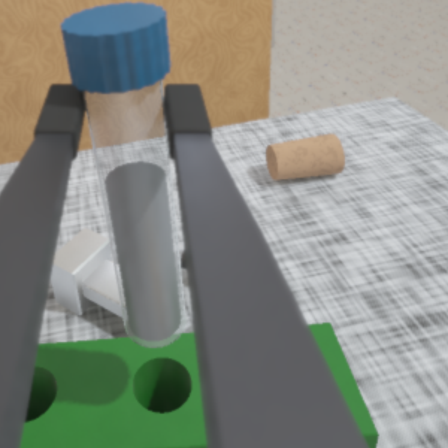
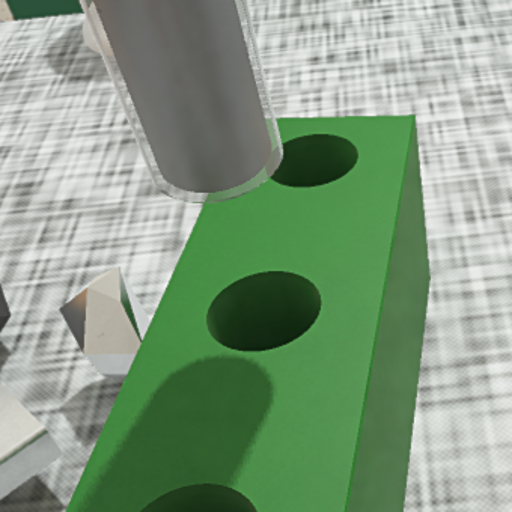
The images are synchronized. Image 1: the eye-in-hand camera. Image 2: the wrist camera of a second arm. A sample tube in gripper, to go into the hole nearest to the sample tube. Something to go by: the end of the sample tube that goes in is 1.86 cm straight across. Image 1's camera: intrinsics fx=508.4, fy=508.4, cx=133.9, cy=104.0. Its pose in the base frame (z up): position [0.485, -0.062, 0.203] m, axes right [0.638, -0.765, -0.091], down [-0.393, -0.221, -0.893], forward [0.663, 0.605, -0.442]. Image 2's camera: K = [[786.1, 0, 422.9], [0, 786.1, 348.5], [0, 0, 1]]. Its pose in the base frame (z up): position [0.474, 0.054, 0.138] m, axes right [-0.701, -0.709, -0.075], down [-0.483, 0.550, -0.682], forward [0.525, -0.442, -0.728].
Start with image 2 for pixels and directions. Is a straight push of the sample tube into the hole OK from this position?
Yes. It's lined up and straight, so slide it straight in.
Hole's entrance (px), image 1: [162, 383]
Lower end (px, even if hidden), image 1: [155, 322]
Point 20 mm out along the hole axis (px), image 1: [157, 341]
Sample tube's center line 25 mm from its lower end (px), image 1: [146, 260]
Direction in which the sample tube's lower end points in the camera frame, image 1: [0.12, 0.89, 0.44]
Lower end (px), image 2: [219, 166]
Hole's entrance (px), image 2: [263, 309]
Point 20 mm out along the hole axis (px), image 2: [234, 213]
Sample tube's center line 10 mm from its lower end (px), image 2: [198, 103]
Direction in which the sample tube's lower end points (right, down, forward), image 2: [0.08, 0.66, 0.74]
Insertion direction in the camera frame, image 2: [0.08, 0.68, 0.73]
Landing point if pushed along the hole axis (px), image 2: [263, 310]
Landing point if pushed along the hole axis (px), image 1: [161, 383]
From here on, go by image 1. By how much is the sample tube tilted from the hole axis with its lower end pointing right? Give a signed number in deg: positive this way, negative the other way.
1
